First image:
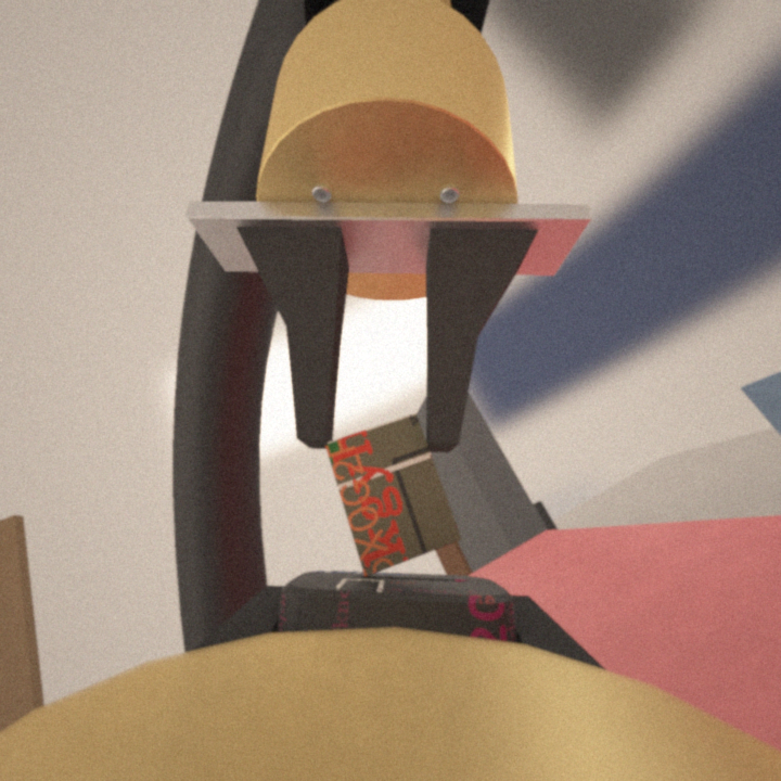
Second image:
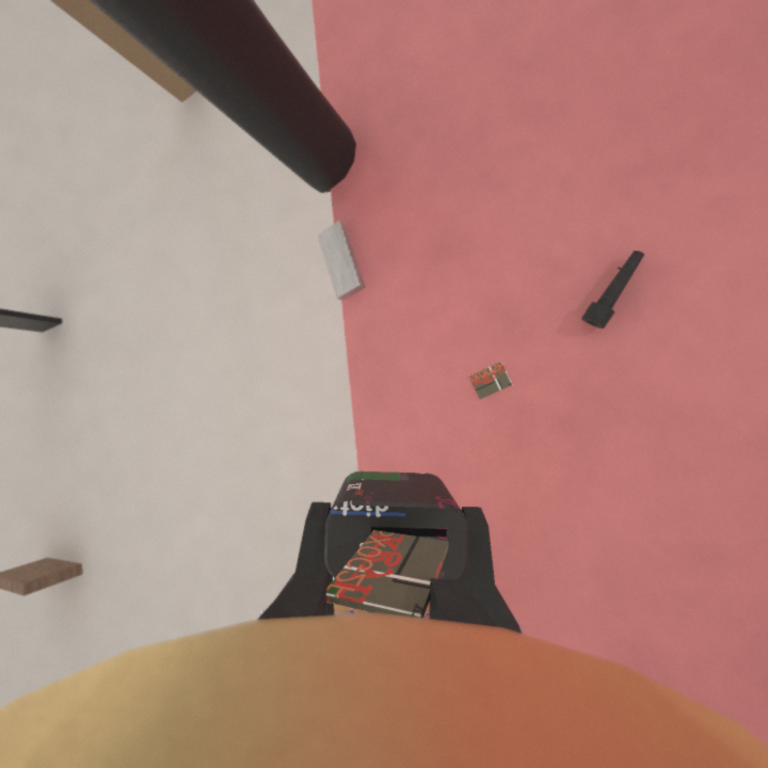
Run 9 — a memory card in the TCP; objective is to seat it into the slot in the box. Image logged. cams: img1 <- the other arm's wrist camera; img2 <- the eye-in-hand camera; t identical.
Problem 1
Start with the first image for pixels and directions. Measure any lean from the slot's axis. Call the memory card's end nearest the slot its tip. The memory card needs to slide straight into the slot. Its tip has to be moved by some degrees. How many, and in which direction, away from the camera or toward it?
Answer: 8 degrees, toward the camera.
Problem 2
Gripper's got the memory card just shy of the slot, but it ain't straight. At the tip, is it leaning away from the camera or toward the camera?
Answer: Away
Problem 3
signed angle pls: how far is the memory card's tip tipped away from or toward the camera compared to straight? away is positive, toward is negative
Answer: +8°
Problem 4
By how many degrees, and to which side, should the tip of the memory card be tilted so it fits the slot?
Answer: 20° to the left
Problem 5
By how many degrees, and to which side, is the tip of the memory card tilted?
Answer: 20° to the right
